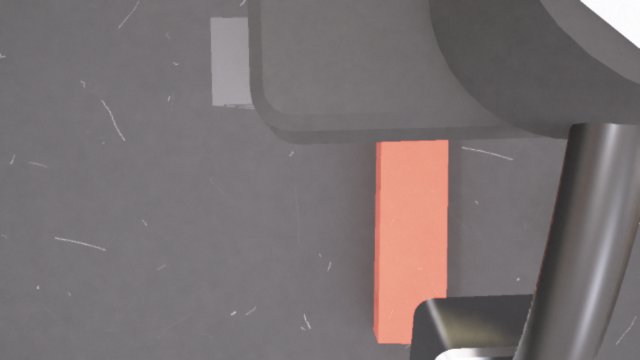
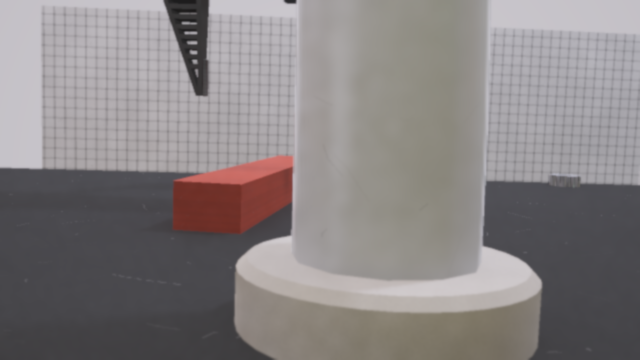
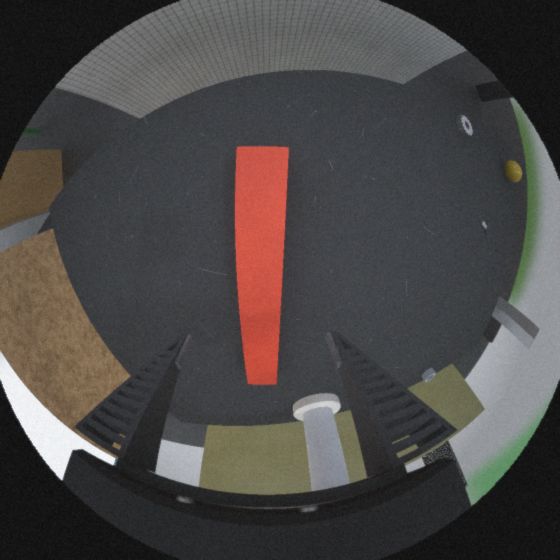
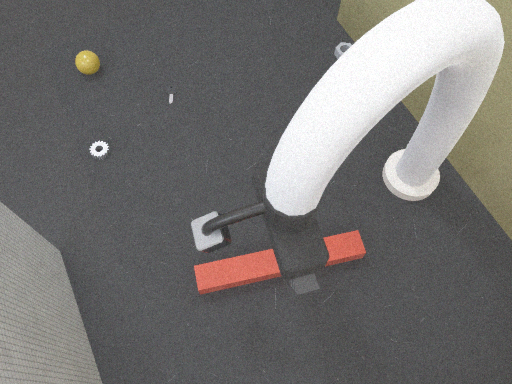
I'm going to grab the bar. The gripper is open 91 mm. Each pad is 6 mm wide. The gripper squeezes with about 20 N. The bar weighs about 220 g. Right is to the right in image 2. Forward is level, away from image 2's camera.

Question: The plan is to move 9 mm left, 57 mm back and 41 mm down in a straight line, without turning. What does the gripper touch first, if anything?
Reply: Nothing
